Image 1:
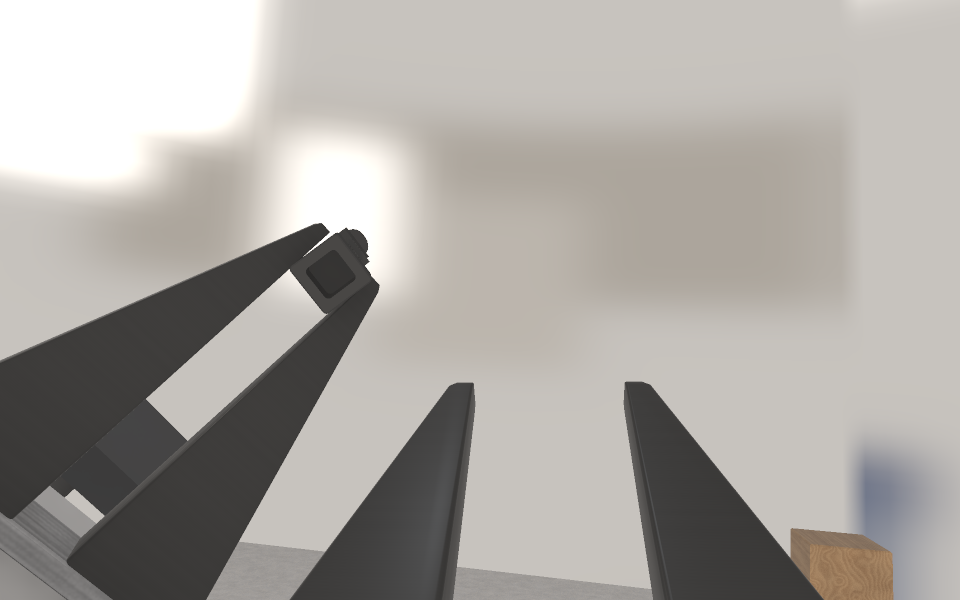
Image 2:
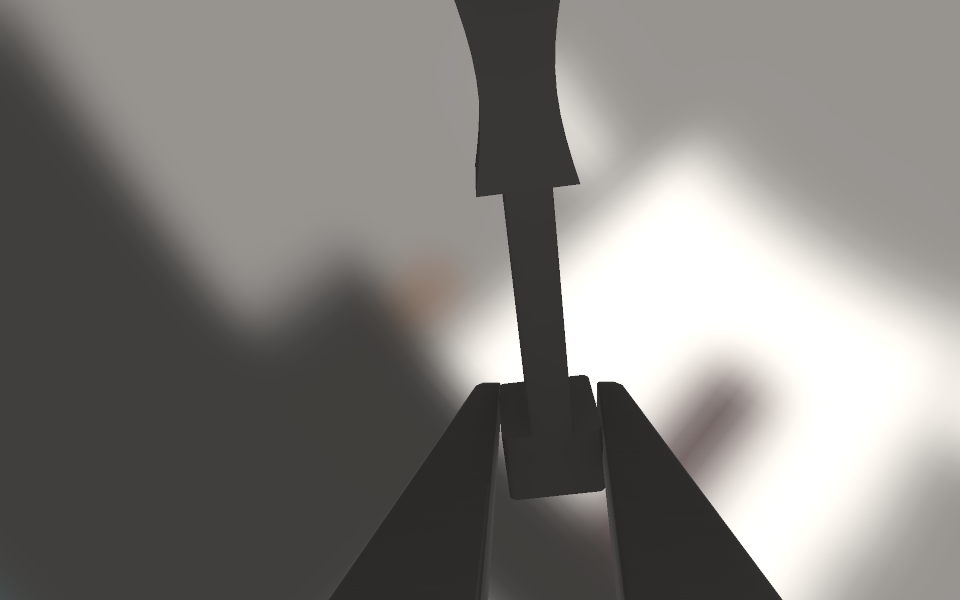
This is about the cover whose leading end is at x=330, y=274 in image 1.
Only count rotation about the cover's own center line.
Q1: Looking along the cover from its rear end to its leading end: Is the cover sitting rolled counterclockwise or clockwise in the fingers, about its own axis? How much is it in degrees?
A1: counterclockwise, 5.2°
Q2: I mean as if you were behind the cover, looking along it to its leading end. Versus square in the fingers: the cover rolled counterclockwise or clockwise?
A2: counterclockwise
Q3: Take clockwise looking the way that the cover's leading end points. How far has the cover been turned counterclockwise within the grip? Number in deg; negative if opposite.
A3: 5.2
